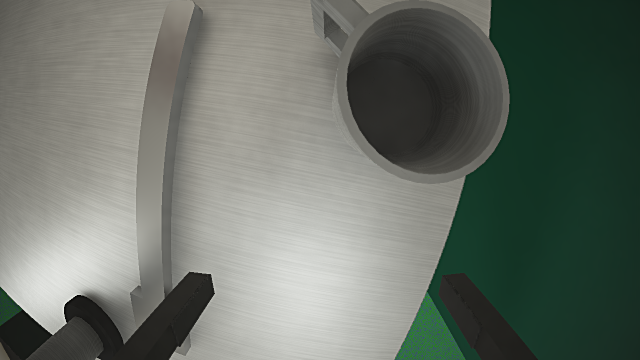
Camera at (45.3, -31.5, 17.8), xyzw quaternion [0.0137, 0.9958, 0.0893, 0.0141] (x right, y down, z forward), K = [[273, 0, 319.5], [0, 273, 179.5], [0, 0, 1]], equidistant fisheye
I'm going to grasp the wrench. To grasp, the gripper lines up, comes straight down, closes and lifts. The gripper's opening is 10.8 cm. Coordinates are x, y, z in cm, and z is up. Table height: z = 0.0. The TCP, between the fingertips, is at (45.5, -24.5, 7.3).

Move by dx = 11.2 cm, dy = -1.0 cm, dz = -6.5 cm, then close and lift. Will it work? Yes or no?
Yes

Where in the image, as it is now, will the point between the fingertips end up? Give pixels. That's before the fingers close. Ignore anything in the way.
(174, 221)

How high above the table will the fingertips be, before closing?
0.8 cm
